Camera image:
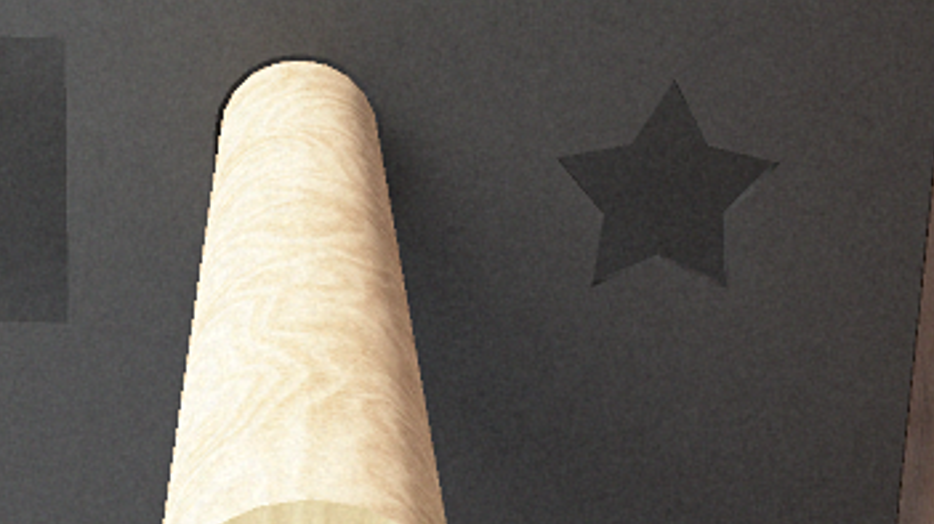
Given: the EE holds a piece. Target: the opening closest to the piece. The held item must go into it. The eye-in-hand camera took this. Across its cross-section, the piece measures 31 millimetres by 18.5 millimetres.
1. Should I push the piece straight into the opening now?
Yes. It's lined up and straight, so slide it straight in.
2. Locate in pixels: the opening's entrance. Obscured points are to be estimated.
(298, 188)
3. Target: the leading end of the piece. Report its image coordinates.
(298, 188)
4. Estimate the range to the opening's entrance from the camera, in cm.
24.7 cm
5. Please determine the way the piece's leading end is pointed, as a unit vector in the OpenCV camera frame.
[-0.10, -0.27, 0.96]
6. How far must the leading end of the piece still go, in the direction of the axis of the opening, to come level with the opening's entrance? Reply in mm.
Can't tell exactly from nearly end-on: about 0 to 5 mm. A side view would settle it.
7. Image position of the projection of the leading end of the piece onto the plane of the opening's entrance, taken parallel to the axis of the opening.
(298, 188)
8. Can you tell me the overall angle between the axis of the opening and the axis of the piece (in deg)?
0
